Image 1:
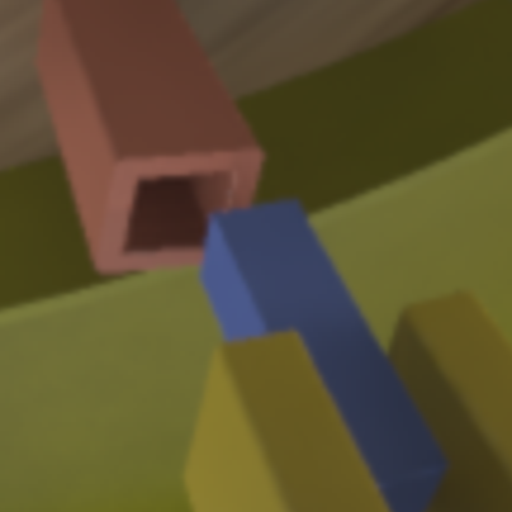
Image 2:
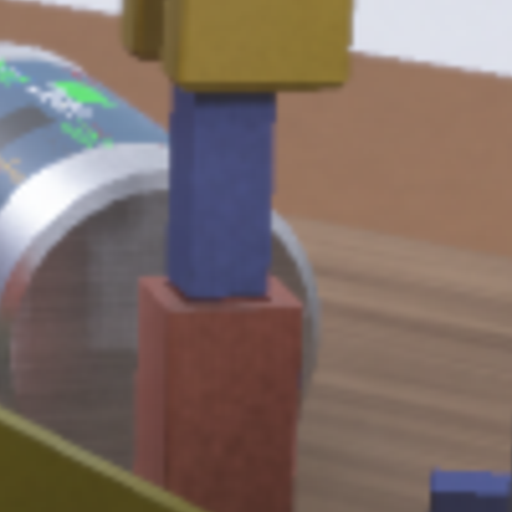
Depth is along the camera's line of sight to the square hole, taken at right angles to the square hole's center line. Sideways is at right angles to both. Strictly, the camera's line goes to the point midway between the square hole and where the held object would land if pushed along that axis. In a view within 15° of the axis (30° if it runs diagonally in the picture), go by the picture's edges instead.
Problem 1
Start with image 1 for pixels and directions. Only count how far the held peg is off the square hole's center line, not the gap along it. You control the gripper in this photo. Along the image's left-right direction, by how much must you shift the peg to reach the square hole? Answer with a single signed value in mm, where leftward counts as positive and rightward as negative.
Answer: +5.3 mm
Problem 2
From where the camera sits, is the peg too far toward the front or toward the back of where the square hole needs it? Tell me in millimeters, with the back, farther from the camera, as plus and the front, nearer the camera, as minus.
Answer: +5.4 mm
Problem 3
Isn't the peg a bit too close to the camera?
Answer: No
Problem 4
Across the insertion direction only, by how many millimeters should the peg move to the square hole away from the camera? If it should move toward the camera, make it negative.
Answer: -5.4 mm
